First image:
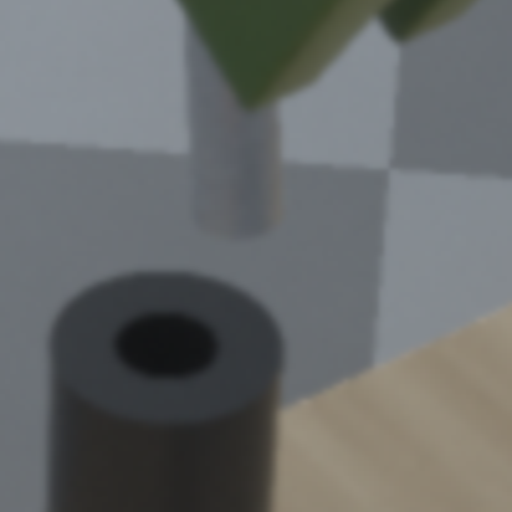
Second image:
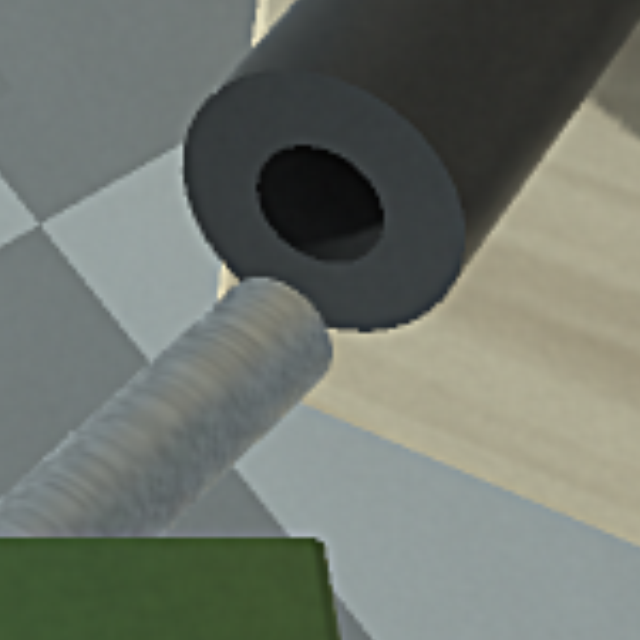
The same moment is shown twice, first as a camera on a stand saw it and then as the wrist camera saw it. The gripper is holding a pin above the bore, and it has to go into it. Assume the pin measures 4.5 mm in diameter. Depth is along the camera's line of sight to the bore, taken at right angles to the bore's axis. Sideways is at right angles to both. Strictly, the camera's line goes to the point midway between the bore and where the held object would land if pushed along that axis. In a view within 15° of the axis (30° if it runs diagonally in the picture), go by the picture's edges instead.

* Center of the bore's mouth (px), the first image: (166, 345)
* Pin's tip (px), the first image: (237, 214)
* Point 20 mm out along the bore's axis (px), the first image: (181, 28)
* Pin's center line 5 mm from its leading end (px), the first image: (234, 128)
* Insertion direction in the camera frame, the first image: [0.02, 0.76, 0.65]
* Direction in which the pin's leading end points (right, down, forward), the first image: [0.09, 0.82, 0.56]
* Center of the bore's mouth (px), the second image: (319, 205)
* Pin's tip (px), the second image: (278, 332)
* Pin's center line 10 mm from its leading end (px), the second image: (108, 492)
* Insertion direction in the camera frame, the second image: [0.52, -0.61, 0.59]
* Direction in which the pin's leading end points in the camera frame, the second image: [0.63, -0.56, 0.55]
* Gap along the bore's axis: 9 mm
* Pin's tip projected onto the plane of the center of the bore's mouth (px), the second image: (389, 188)
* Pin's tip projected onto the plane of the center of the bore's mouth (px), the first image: (228, 358)
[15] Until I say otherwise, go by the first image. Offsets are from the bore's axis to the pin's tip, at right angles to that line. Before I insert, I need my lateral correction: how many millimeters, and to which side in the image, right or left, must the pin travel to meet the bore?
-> 3 mm, left
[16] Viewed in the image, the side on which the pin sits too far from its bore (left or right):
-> Right
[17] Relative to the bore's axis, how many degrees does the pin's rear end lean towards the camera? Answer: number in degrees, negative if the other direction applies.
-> -6
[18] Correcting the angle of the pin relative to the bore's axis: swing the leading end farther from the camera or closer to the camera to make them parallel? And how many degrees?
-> Farther, 6°
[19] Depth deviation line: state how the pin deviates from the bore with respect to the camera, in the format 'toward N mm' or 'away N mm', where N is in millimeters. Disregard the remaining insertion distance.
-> toward 1 mm
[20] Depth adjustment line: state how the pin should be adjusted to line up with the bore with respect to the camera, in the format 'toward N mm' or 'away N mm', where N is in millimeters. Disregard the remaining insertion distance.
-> away 1 mm
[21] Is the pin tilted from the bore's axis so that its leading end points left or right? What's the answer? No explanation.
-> Right
